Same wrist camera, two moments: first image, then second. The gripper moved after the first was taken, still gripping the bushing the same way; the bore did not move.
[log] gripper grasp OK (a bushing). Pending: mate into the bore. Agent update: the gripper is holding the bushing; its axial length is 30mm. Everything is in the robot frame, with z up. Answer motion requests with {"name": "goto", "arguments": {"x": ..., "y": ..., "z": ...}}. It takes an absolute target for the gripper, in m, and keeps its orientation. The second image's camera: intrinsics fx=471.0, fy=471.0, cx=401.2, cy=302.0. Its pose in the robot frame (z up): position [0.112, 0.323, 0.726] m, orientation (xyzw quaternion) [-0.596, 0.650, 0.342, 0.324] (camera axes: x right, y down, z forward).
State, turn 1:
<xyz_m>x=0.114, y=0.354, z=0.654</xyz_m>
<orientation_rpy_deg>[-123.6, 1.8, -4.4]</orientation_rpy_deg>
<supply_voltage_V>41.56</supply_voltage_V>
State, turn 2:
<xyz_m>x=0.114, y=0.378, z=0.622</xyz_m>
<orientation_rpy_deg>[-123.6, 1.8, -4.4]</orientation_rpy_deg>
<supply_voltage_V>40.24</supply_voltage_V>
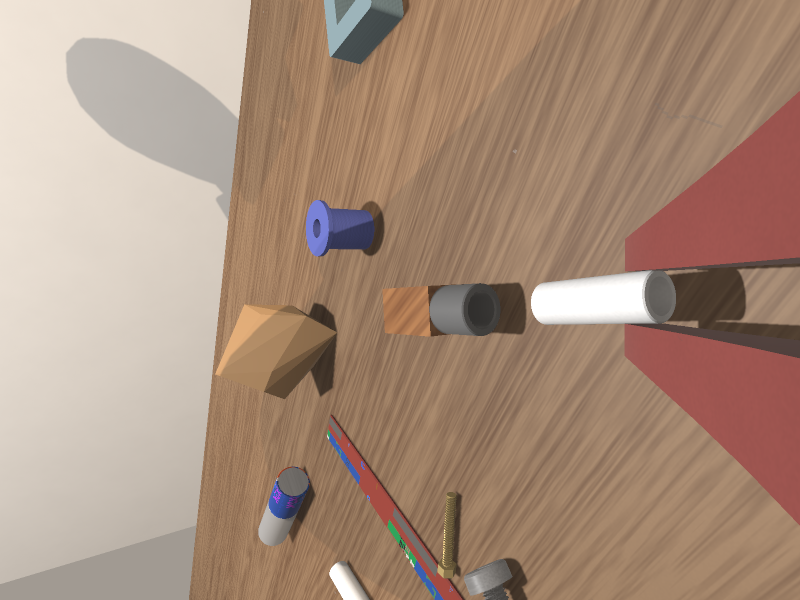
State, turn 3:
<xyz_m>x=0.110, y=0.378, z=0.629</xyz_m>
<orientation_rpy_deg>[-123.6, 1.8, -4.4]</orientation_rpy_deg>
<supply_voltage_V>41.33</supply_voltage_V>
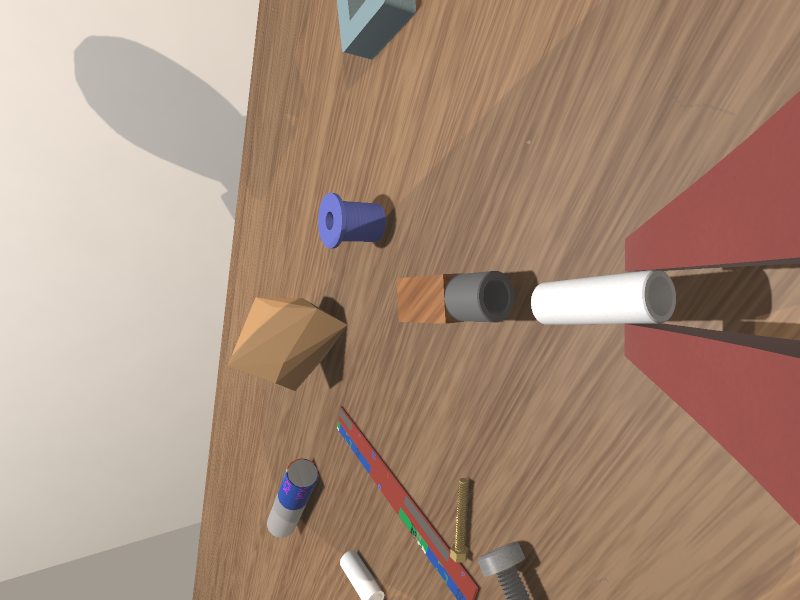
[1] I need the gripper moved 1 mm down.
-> {"name": "goto", "arguments": {"x": 0.110, "y": 0.378, "z": 0.628}}
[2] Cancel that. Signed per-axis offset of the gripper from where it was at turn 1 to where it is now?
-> x=-0.004, y=0.024, z=-0.025
